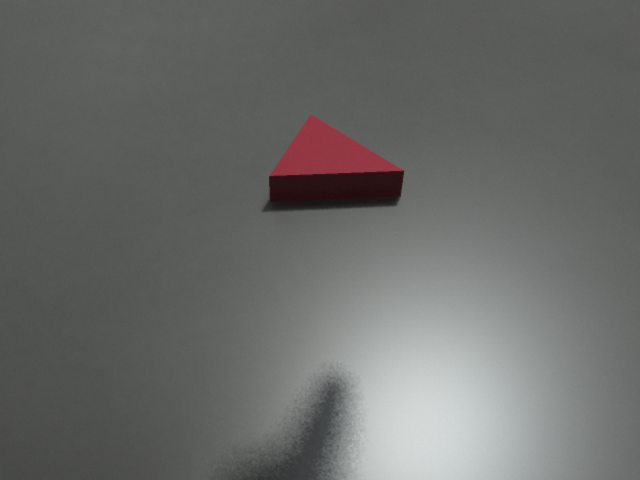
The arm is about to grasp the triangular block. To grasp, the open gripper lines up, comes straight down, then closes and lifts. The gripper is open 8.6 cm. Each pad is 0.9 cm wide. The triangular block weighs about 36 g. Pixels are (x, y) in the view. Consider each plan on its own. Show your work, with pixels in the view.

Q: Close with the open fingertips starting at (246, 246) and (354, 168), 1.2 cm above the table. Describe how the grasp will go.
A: Way in: a finger hits the triangular block at (349, 156).
Answer: A finger hits the triangular block on the way in.

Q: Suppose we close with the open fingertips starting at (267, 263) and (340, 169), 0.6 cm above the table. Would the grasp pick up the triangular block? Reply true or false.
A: Way in: a finger hits the triangular block at (334, 150).
Answer: false
